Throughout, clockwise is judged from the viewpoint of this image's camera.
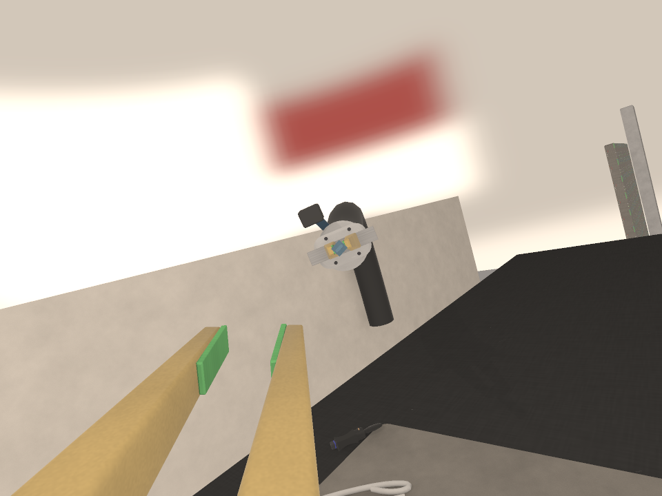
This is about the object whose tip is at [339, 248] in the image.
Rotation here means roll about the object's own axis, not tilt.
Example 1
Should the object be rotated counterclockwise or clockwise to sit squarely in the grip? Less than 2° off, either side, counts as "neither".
Clockwise
